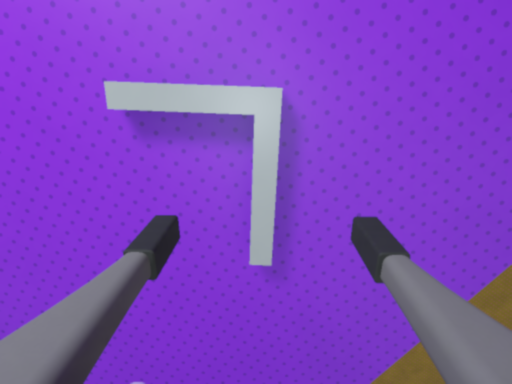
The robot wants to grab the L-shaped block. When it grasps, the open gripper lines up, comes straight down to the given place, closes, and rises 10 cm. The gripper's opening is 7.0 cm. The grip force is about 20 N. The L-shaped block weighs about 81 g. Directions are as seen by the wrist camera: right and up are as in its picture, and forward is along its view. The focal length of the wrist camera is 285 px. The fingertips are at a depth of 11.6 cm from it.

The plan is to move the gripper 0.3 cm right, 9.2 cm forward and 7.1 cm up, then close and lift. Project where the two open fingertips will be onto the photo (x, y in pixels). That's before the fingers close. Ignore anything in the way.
[217, 114] and [313, 114]

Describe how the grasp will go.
A finger hits the L-shaped block on the way in.
